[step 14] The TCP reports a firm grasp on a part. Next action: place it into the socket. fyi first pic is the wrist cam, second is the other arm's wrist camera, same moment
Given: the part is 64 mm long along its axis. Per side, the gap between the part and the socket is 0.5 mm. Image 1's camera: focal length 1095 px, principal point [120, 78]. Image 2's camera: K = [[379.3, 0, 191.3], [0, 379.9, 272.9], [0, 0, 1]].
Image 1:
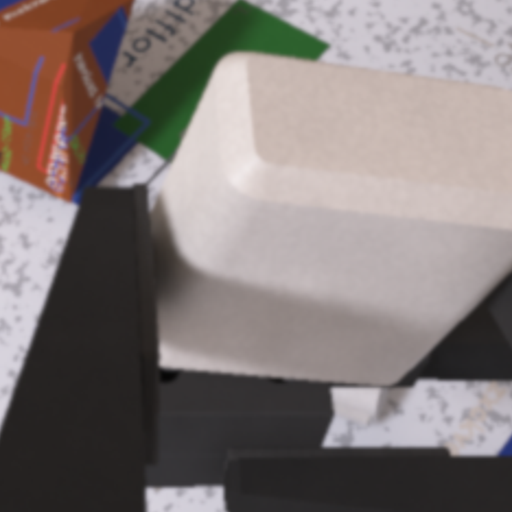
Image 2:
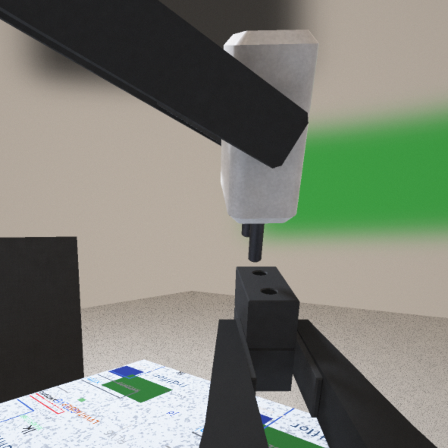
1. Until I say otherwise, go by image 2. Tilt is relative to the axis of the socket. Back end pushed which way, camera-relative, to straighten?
Away from the camera.
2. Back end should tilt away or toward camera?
away
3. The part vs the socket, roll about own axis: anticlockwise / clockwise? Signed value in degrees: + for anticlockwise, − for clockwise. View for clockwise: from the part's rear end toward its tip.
0.0
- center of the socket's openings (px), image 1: [221, 366]
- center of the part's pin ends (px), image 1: [229, 363]
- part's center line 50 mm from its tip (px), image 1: [351, 191]
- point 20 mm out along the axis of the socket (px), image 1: [232, 309]
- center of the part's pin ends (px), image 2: [250, 246]
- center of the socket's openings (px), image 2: [264, 281]
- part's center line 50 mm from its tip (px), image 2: [261, 89]
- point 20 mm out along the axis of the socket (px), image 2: [267, 226]
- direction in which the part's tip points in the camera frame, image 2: [0.02, 0.86, 0.51]
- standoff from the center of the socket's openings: 12.9 mm
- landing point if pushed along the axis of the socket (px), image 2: [248, 281]
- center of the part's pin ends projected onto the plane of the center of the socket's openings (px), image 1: [222, 398]
